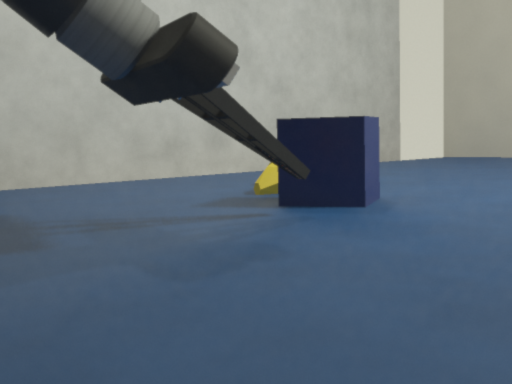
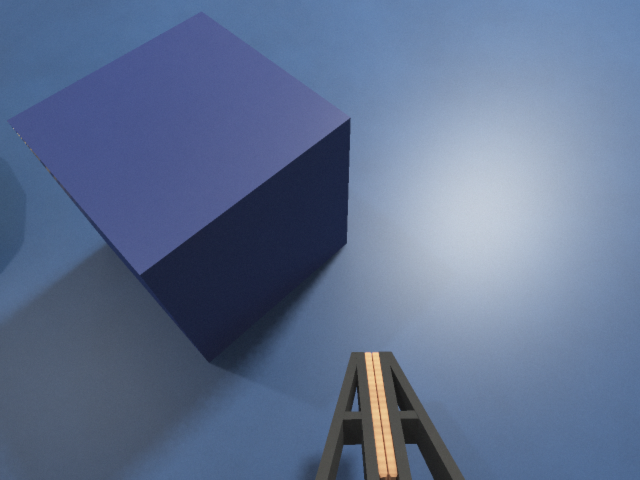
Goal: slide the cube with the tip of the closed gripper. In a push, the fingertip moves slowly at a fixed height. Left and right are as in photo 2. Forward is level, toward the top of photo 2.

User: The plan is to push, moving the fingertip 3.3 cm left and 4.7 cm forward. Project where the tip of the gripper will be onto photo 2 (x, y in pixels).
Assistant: [260, 219]

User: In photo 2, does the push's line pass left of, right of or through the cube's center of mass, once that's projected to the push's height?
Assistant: Right of it

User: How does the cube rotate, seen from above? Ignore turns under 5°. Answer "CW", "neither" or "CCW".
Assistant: CCW

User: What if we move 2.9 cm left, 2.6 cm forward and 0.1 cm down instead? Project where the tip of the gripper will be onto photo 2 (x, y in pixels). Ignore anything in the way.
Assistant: [269, 277]

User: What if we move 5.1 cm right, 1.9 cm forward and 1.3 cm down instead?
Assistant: [527, 312]

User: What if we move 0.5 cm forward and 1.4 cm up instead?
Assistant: [373, 326]

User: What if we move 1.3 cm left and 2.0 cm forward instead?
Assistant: [324, 294]

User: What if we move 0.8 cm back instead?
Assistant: [373, 394]

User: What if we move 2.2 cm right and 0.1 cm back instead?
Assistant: [452, 365]
